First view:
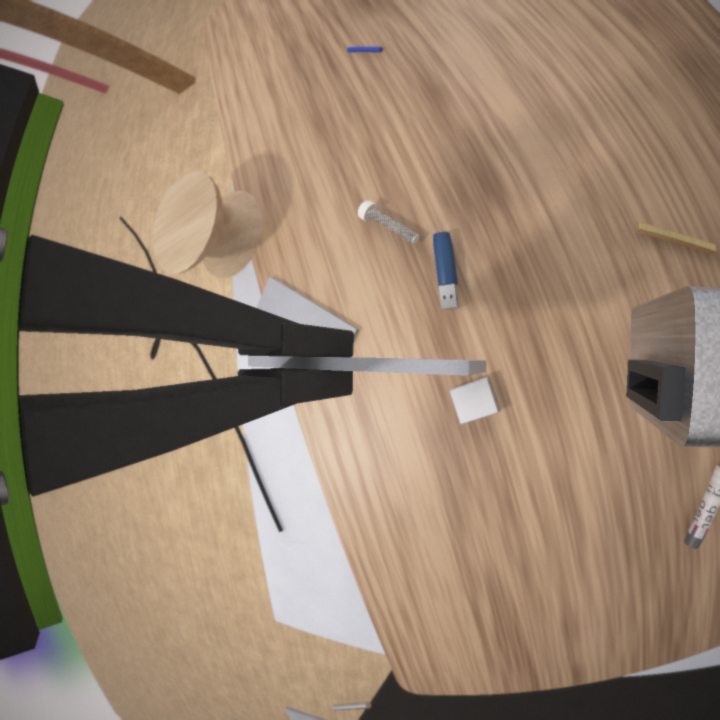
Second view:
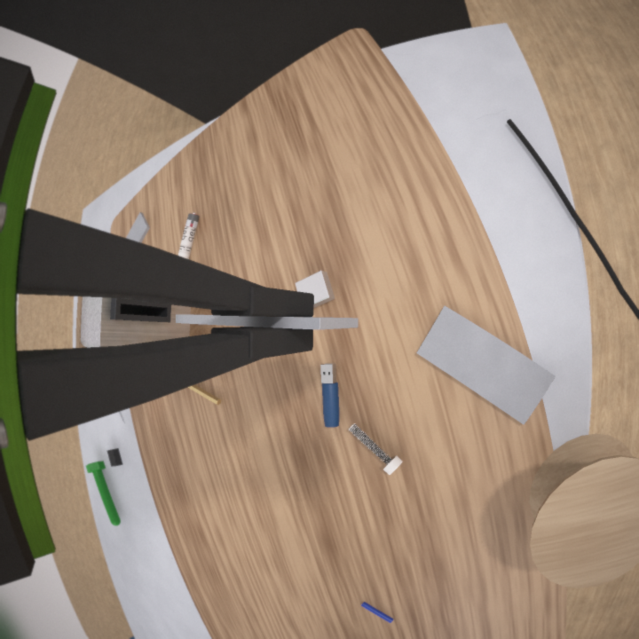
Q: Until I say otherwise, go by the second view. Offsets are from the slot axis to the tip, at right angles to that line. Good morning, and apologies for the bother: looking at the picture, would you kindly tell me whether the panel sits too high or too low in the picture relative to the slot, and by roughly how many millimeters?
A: Too low, by 3.6 mm
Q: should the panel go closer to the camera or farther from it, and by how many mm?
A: closer to the camera, 3.1 mm
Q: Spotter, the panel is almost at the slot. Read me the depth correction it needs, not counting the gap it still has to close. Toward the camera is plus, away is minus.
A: +3.1 mm
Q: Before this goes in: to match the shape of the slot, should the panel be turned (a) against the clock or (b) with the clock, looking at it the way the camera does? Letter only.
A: b
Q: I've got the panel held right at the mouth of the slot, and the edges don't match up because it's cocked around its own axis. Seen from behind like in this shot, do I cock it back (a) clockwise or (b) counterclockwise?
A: a
